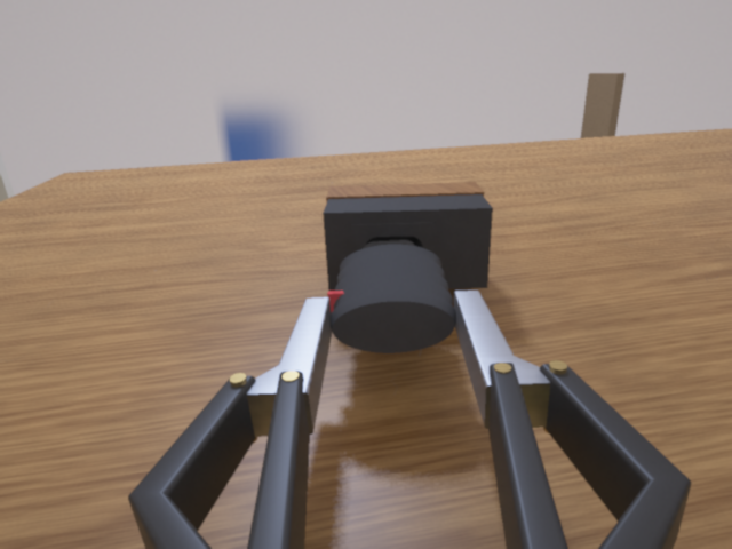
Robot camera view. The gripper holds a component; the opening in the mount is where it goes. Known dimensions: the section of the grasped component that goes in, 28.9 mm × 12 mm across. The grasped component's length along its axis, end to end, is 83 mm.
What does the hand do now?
Shift the component 2.5 mm to the right. Then slide it straight in.

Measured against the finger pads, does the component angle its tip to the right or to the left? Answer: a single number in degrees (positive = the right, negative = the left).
0

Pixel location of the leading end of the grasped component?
(389, 251)

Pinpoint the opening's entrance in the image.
(393, 249)

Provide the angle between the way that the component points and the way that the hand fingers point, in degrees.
0°

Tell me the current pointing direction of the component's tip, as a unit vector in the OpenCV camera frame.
[0.03, -0.39, 0.92]

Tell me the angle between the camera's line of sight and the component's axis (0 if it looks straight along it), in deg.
20°

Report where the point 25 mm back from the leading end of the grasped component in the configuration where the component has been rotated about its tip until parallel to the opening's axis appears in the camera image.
(390, 268)

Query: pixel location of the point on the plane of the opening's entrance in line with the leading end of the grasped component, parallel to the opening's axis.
(389, 250)
